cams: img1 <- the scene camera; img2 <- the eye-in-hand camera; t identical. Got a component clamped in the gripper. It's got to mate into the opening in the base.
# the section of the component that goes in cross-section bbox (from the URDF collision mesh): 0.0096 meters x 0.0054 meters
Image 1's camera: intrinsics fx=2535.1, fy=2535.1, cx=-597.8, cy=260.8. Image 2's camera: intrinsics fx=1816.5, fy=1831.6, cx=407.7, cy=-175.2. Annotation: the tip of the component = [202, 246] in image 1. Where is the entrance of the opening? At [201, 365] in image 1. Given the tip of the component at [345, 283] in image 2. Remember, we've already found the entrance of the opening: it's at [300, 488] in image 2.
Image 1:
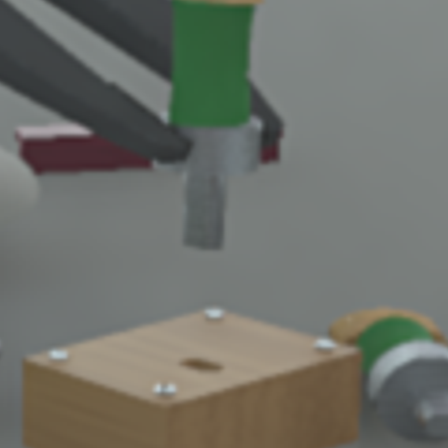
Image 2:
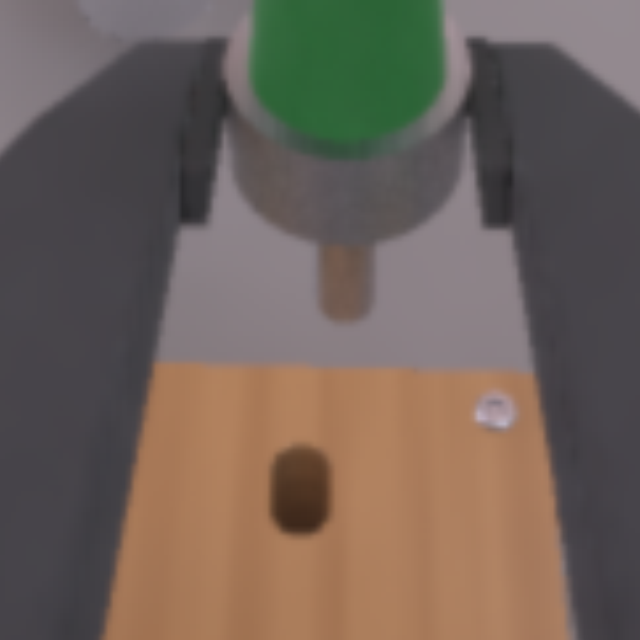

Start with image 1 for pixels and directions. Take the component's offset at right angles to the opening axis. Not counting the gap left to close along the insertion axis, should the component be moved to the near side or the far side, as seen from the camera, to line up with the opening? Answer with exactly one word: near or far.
far

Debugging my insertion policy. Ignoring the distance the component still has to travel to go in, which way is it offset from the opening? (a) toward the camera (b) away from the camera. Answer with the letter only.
a

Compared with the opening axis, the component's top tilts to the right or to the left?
Right

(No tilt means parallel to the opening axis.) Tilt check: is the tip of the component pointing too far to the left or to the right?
left

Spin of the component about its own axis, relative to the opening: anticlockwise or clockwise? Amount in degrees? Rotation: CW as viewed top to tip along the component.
Anticlockwise, 1°

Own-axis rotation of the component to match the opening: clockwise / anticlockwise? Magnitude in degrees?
Clockwise, 1°

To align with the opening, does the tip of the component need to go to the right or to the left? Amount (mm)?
0 mm

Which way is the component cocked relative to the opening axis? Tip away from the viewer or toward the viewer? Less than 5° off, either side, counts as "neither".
neither

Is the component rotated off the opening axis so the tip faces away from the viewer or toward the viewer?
Toward
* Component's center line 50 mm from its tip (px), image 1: [213, 17]
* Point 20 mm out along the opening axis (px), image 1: [203, 278]
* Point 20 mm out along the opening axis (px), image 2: [307, 363]
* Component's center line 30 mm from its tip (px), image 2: [347, 44]
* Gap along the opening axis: 28 mm
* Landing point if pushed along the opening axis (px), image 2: [332, 466]
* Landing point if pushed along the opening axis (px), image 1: [200, 370]

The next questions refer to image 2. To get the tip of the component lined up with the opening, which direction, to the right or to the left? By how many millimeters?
Left, 3 mm

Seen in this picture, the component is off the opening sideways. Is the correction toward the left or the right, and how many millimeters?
Toward the left, 3 mm
